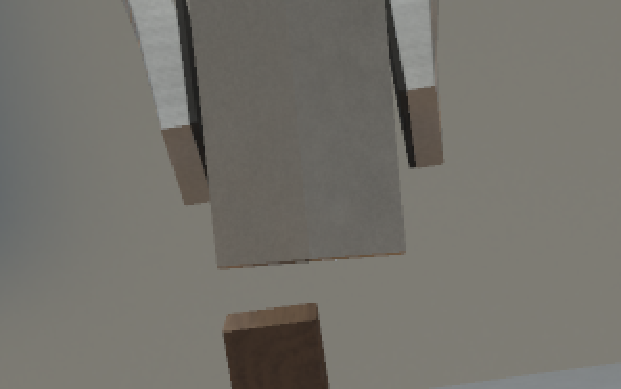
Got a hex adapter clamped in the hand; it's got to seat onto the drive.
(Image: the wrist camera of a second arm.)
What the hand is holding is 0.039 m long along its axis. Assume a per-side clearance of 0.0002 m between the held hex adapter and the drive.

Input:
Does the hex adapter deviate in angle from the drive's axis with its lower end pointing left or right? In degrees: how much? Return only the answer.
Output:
left, 3 degrees
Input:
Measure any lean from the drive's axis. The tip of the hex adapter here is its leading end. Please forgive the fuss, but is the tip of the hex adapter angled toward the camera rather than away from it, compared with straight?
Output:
Yes
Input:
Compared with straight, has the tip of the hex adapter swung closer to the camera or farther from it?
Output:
closer
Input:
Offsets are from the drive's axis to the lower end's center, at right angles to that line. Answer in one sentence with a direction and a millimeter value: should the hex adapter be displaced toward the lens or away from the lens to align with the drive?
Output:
It should be displaced 10.6 mm toward the lens.
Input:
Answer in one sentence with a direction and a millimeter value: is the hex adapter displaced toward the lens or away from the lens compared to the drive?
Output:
It is displaced 10.6 mm away from the lens.
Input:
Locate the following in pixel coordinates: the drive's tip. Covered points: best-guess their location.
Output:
[270, 316]
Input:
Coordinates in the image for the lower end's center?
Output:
[313, 261]
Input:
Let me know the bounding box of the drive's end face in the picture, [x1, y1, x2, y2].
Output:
[221, 302, 316, 332]
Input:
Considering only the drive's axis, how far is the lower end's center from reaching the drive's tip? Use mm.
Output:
5.0 mm
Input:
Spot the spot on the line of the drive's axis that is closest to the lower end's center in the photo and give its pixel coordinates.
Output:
[264, 281]
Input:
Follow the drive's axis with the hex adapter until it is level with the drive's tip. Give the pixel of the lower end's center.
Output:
[318, 296]
